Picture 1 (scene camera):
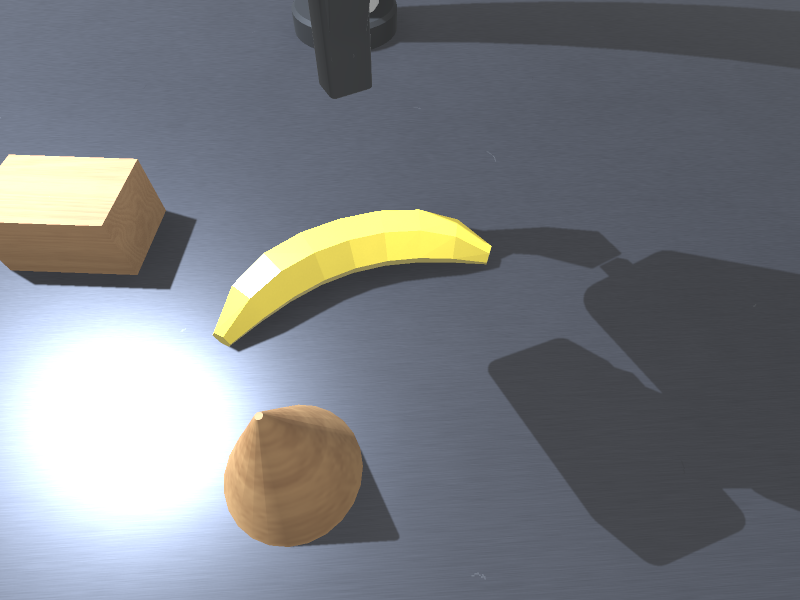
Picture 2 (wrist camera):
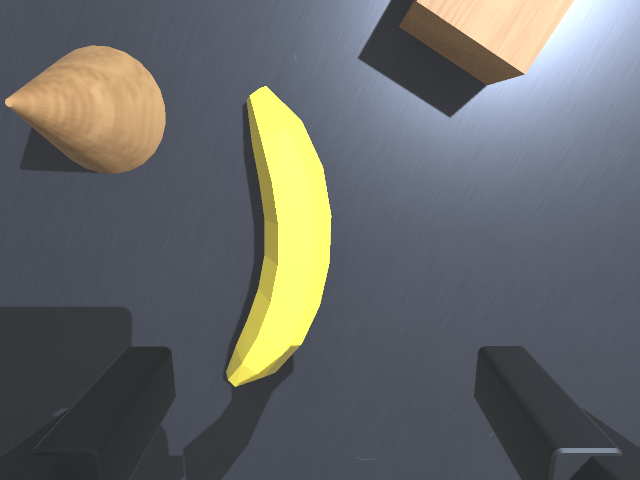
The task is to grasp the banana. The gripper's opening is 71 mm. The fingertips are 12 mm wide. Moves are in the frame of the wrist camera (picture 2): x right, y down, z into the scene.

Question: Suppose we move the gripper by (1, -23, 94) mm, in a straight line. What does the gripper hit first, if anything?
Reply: Nothing

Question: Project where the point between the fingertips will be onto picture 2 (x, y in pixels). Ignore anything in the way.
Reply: (323, 258)

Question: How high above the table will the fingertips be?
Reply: 26 mm

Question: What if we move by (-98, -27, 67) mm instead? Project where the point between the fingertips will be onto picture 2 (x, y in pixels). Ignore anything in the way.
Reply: (71, 252)

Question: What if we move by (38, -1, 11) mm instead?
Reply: (470, 356)

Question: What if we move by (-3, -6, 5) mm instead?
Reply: (311, 344)

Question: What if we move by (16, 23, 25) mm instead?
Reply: (378, 425)

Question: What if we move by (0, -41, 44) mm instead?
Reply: (323, 213)

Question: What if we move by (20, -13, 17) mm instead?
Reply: (395, 308)

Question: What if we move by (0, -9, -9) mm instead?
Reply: (324, 345)
